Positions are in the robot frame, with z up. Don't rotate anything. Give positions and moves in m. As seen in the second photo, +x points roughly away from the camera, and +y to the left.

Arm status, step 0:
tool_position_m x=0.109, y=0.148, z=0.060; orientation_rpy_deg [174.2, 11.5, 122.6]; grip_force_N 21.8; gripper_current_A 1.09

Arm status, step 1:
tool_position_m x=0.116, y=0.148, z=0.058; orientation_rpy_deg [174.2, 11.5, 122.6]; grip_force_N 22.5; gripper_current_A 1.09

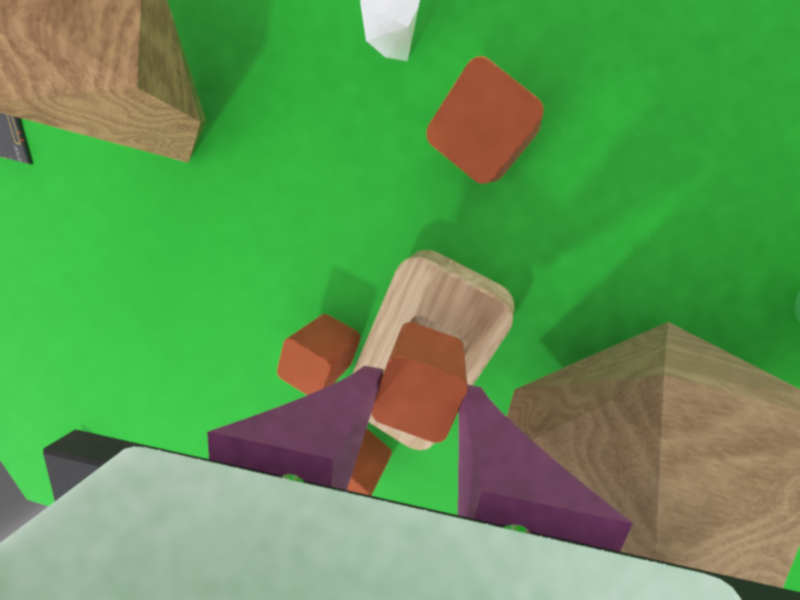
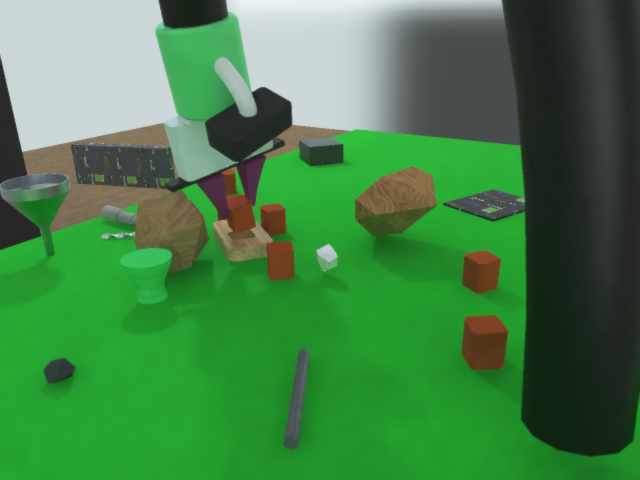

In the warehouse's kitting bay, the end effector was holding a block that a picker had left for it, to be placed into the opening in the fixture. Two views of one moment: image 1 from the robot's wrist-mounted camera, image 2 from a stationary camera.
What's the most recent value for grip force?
22.5 N
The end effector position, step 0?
x=0.109, y=0.148, z=0.060
